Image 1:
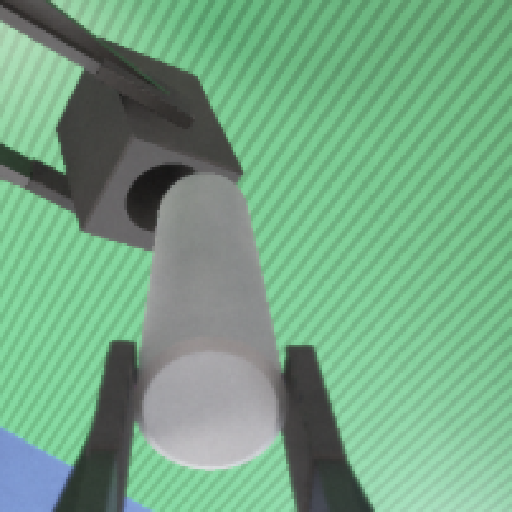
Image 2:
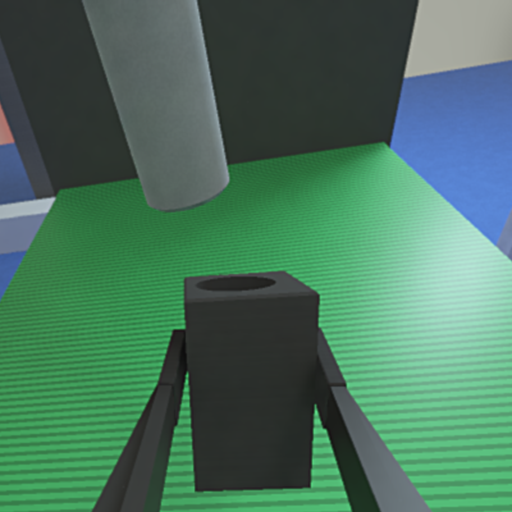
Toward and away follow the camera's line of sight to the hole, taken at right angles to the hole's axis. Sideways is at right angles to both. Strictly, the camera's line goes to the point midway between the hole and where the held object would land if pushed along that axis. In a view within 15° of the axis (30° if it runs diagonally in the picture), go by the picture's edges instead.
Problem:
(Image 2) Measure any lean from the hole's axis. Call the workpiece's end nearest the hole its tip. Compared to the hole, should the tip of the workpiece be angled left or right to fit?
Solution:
Left.
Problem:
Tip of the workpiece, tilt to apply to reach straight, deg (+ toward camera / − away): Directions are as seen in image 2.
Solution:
23°
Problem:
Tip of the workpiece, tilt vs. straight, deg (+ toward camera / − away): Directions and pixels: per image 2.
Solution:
-23°
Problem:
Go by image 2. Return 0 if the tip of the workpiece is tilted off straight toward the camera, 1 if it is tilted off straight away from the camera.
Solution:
1
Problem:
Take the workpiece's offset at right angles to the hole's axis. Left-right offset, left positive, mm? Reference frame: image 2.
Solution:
15.2 mm
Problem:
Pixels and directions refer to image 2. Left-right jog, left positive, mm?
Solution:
-15.2 mm
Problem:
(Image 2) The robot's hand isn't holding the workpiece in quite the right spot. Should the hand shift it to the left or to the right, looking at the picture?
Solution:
It should shift it to the right.
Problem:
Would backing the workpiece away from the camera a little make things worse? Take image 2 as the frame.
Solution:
No
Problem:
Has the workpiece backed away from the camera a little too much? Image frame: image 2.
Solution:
No
